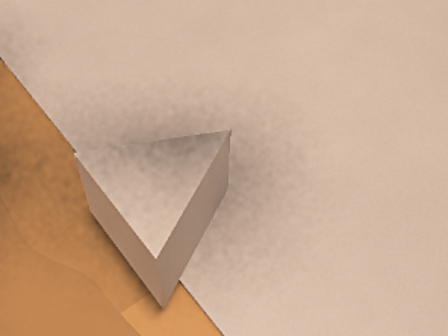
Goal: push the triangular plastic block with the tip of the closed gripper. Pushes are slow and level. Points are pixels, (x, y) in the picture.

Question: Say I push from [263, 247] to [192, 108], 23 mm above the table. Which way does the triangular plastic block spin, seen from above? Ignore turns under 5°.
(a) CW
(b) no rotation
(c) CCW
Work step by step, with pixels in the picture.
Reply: In the picture, it goes mostly up.
The center of mass is at [157, 207]. Projected to the push's height, it's at [156, 191].
The push's line passes right of the center of mass.
Pushing up, right of the center of mass, turns it counterclockwise.
Answer: c
